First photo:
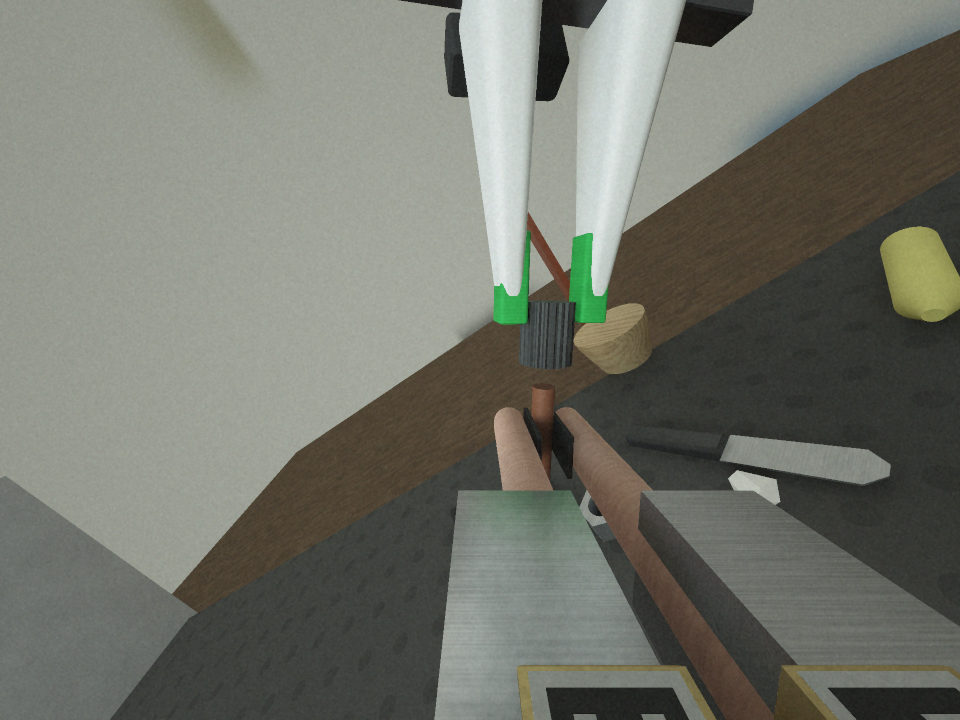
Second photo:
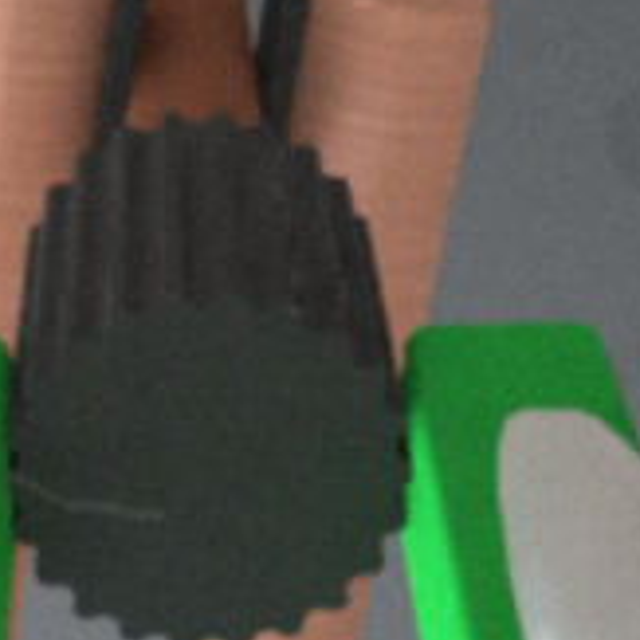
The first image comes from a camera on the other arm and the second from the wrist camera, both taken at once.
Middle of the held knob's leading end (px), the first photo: (544, 363)
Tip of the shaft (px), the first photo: (543, 386)
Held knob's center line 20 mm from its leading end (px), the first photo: (547, 310)
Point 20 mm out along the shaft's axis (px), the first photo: (546, 335)
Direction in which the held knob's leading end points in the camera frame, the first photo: [-0.01, 0.98, 0.20]
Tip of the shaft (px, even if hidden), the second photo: (197, 205)
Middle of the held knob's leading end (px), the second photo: (199, 271)
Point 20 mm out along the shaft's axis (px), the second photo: (203, 358)
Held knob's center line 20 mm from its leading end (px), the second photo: (207, 445)
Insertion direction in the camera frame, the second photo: [-0.05, -0.40, 0.91]
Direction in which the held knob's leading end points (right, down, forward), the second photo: [-0.05, -0.40, 0.91]
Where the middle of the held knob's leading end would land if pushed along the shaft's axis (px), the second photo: (197, 205)
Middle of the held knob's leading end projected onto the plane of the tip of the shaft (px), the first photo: (543, 386)
